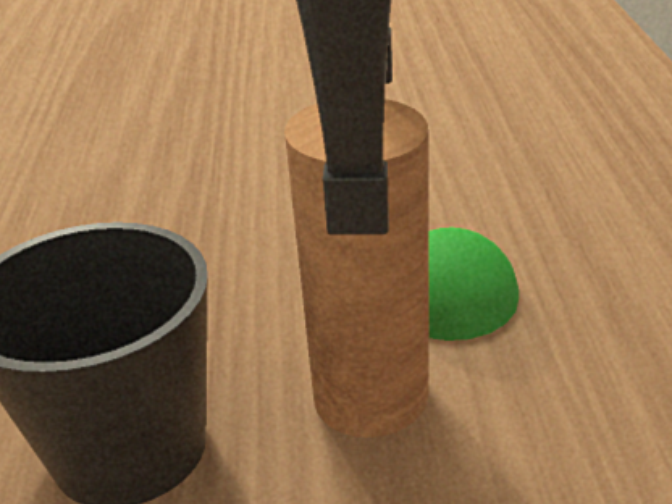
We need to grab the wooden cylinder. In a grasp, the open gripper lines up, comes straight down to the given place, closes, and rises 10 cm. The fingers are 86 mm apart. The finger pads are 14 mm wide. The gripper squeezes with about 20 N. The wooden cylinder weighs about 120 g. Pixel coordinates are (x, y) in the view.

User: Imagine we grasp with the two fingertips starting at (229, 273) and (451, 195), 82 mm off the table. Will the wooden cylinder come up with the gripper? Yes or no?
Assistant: Yes
